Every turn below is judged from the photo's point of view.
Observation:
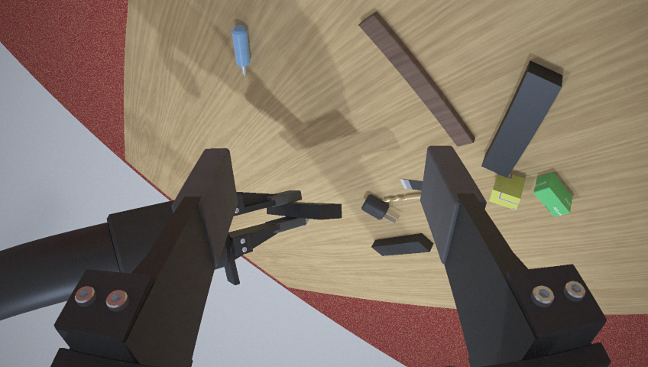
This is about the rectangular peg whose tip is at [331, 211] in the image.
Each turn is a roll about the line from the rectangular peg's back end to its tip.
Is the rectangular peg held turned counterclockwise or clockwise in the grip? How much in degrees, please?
clockwise, 10.5°
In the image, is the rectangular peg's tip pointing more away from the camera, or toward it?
toward
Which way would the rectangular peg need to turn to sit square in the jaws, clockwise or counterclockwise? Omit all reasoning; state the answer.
counterclockwise
